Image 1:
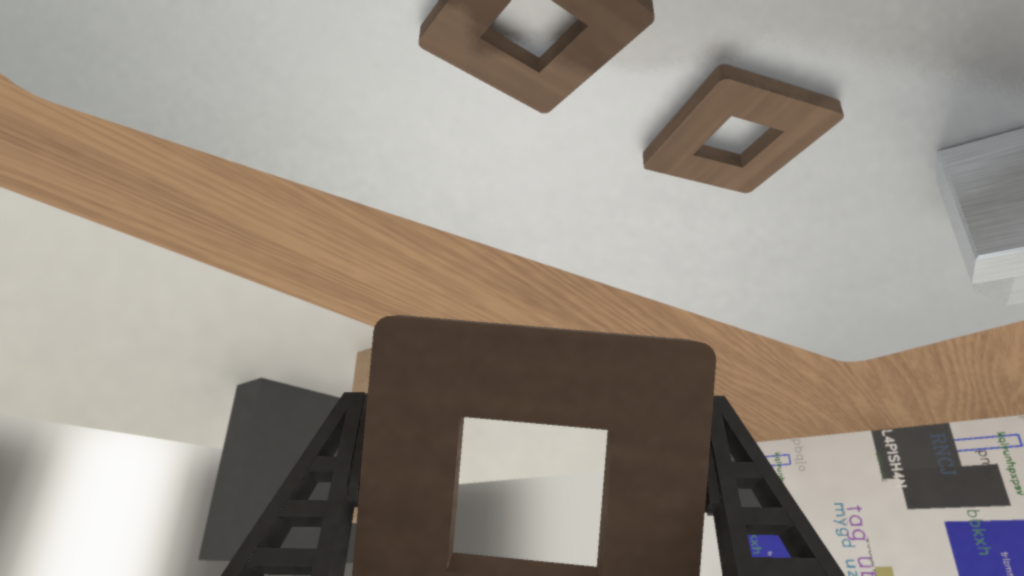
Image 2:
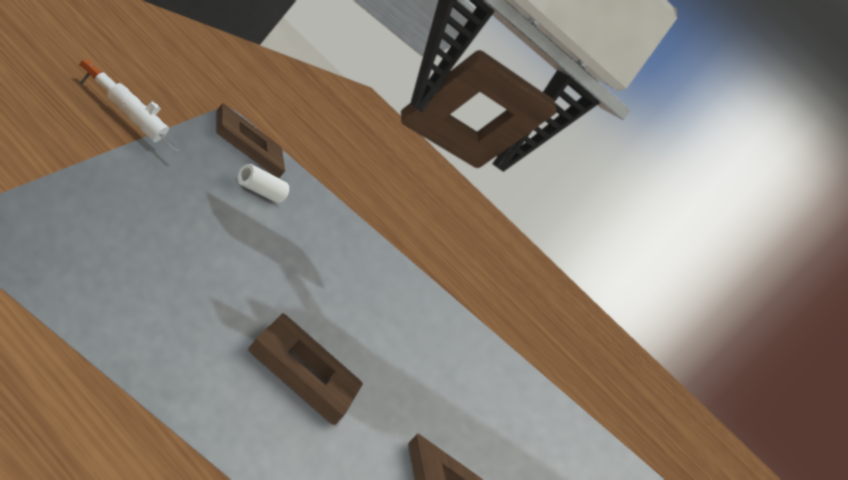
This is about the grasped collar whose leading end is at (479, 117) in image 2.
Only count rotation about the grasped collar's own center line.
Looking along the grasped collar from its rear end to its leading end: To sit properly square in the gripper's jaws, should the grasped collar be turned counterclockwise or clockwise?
counterclockwise
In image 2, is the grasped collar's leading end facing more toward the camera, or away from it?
toward
